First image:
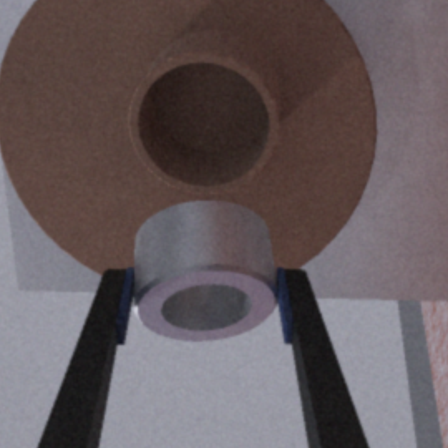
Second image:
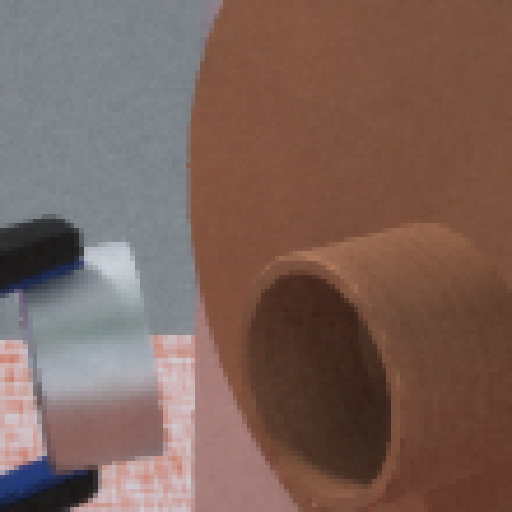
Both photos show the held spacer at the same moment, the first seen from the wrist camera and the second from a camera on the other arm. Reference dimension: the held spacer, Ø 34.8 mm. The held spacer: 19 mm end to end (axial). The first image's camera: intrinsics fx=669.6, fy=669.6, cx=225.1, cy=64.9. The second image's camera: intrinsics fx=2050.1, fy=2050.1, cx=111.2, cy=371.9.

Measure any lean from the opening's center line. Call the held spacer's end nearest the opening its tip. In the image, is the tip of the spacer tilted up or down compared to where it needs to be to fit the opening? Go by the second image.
down

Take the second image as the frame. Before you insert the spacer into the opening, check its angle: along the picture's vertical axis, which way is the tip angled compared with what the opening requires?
Down

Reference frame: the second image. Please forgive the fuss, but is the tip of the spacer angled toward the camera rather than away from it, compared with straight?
Yes

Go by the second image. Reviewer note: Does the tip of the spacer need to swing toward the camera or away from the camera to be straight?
The tip needs to swing 26° away from the camera.

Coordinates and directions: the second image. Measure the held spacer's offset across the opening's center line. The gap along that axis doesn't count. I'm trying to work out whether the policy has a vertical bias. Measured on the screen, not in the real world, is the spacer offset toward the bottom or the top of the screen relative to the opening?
Top

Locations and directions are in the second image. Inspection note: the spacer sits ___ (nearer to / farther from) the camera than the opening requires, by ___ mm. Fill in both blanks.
Farther from, 23.1 mm
